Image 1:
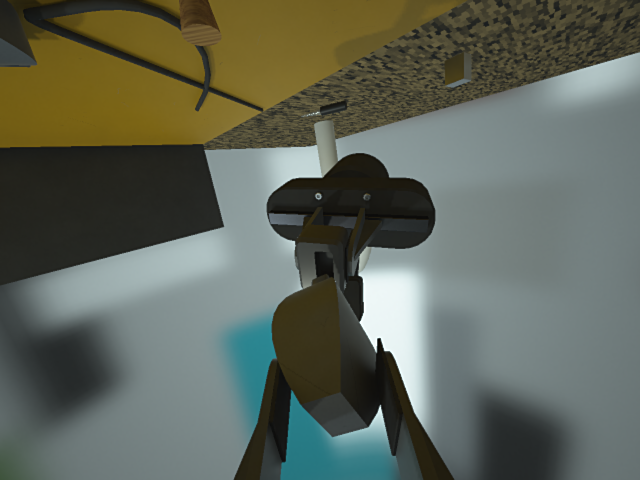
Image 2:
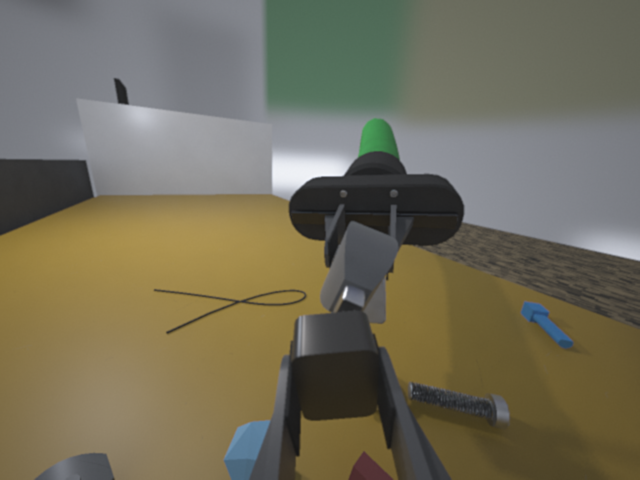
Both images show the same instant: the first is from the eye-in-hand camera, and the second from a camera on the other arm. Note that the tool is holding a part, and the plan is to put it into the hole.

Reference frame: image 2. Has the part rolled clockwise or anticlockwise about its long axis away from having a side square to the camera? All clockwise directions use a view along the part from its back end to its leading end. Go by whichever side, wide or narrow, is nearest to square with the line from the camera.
anticlockwise
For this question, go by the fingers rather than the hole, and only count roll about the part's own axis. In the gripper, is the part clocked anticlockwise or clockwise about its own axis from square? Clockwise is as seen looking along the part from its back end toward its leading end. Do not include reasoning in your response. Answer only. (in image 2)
anticlockwise
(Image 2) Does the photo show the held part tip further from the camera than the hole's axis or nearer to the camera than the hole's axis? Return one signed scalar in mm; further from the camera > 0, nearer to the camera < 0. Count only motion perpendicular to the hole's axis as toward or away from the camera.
-5.8
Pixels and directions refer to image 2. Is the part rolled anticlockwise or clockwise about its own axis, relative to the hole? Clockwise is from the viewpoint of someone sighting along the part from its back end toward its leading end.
anticlockwise
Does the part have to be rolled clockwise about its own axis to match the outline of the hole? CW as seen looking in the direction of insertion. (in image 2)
yes
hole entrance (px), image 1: (324, 266)
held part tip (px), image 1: (326, 288)
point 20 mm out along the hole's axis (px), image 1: (312, 293)
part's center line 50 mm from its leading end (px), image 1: (334, 400)
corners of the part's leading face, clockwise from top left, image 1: (311, 279), (327, 273), (341, 296), (326, 302)
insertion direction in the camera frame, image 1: [0.26, -0.48, 0.84]
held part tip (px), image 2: (345, 316)
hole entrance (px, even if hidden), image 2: (341, 347)
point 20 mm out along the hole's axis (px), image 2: (336, 307)
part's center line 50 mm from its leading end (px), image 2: (360, 249)
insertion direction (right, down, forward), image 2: [0.03, 0.48, -0.88]
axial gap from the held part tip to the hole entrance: 8.9 mm
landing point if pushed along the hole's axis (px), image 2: (349, 335)
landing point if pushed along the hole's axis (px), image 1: (330, 277)
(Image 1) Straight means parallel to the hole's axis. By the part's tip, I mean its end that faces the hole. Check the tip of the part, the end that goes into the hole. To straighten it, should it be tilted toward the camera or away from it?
Toward the camera
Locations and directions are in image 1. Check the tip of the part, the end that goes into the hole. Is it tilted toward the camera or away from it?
Away from it
